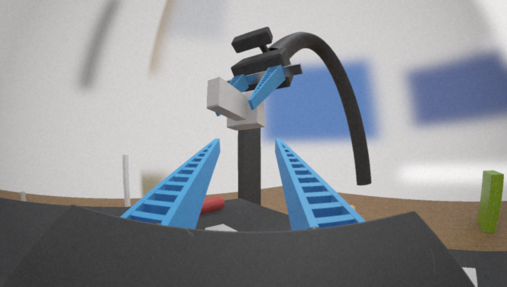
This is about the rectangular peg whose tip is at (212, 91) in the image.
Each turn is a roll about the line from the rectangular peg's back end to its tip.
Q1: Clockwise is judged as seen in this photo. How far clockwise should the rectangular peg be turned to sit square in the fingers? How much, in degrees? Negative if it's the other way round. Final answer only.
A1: 0
